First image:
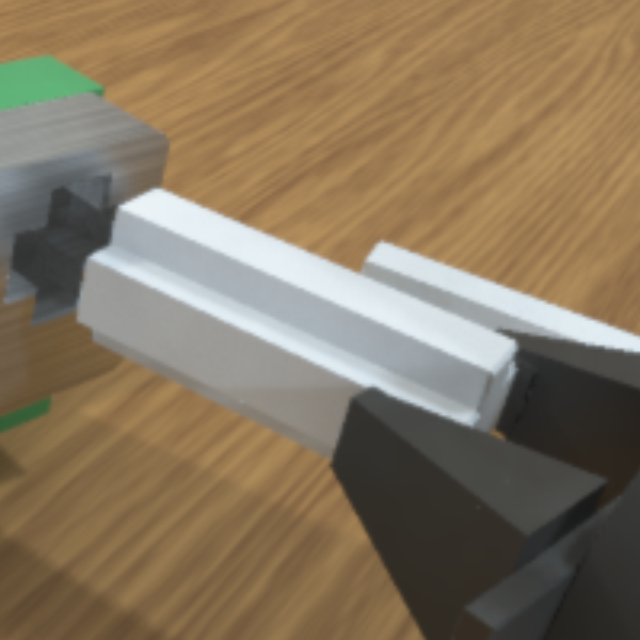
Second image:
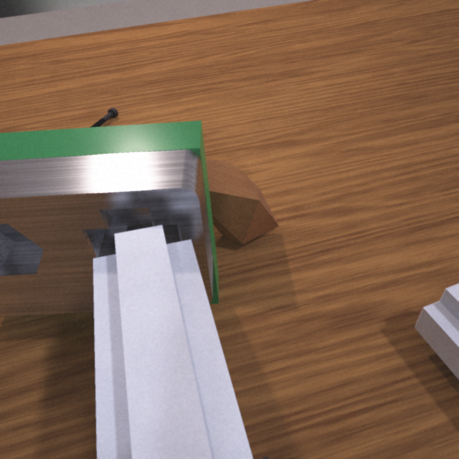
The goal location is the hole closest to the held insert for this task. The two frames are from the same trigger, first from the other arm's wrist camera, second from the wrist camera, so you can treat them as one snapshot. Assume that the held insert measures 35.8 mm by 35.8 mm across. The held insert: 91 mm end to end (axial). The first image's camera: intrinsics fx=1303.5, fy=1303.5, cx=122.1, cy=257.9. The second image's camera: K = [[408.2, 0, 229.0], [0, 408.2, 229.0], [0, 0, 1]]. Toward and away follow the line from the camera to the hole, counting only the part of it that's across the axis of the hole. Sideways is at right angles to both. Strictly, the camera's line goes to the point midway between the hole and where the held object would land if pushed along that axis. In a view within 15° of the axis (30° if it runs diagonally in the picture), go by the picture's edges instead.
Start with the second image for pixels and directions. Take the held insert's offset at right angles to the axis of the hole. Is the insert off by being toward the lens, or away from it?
Toward the lens, 2.7 mm.
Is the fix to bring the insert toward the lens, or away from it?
Away from the lens, 2.7 mm.
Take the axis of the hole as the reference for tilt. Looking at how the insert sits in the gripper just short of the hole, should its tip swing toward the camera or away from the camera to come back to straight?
Its tip should swing 5.3° toward the camera.
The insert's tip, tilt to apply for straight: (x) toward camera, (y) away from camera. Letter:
x
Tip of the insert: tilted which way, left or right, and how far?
12.5° to the left
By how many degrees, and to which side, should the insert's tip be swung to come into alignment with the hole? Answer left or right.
12.5 degrees, right
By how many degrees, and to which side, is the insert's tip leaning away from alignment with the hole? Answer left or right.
12.5 degrees, left
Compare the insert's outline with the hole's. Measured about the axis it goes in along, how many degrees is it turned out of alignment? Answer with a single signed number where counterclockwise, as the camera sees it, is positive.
-2.0 degrees
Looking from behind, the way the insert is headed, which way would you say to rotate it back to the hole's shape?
Counterclockwise.
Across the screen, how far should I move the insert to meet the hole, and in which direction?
5.4 mm to the left
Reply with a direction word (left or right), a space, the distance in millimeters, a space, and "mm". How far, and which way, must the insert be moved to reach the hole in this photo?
left 5.4 mm
